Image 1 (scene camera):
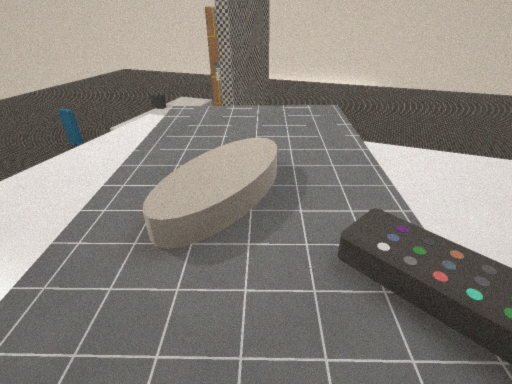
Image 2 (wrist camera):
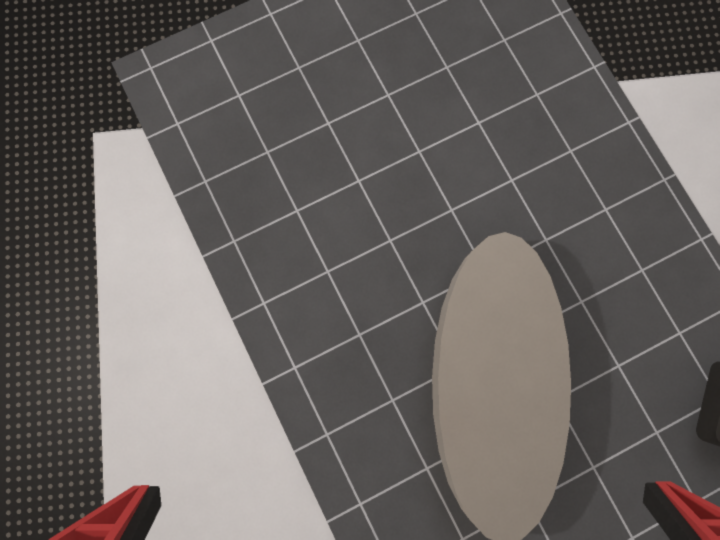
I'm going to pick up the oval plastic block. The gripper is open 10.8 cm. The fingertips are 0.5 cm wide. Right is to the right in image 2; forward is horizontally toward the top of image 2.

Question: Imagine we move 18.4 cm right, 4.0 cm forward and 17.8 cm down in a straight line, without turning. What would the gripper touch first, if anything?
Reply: Nothing
